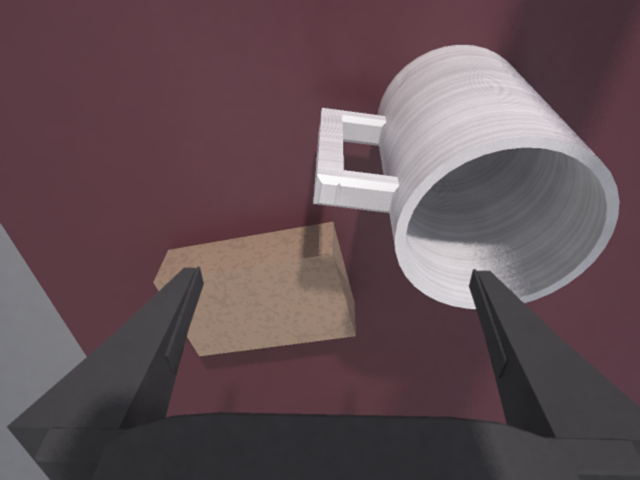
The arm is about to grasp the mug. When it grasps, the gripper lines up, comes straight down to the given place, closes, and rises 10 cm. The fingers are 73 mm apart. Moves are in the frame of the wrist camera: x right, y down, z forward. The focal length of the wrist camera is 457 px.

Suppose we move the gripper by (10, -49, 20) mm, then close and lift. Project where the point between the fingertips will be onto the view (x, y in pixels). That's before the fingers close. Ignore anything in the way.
(364, 116)

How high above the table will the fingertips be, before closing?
75 mm

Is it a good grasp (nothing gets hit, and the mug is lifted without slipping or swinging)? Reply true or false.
false
